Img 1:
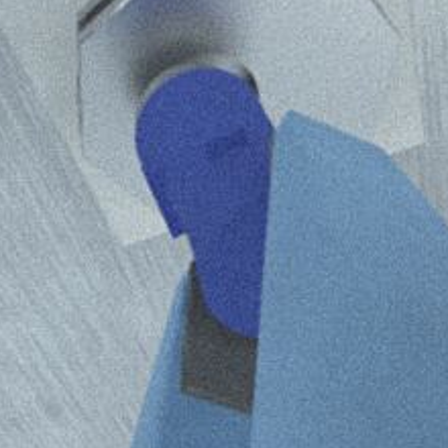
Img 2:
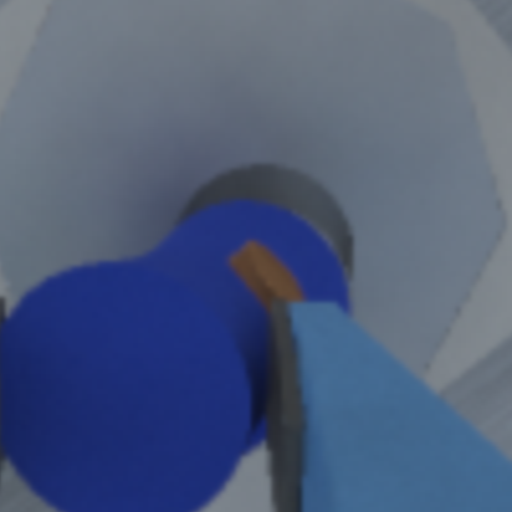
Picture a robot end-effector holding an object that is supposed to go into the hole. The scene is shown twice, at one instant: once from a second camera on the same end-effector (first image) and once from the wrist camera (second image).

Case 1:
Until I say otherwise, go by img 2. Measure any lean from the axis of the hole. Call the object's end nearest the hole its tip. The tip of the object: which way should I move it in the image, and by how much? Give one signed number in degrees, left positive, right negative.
14°

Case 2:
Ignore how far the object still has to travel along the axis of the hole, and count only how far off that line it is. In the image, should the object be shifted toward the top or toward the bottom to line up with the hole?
Toward the top
